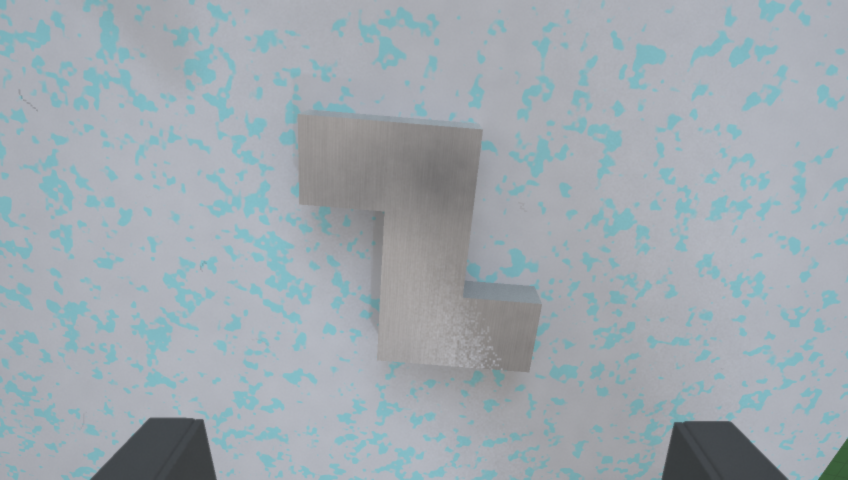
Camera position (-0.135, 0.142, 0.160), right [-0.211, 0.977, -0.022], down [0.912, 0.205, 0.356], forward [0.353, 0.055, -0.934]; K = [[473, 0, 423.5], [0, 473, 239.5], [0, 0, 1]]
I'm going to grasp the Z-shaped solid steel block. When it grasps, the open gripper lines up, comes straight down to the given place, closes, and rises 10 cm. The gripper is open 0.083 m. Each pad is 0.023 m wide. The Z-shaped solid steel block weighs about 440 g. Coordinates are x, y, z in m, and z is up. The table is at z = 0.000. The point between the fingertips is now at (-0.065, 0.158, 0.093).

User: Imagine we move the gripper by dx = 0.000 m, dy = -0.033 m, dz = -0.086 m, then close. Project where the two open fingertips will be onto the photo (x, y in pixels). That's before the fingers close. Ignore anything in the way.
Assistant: (227, 256) and (462, 256)

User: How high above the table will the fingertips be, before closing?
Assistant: 0.007 m

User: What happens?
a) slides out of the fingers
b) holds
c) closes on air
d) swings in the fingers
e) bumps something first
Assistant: e

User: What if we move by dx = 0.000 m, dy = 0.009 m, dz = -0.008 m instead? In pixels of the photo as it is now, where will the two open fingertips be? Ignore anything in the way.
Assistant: (275, 444) and (686, 447)

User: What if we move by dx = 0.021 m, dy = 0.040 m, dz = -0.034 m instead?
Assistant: (410, 452) and (715, 454)

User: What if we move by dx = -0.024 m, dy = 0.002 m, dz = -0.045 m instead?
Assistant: (301, 261) and (624, 260)
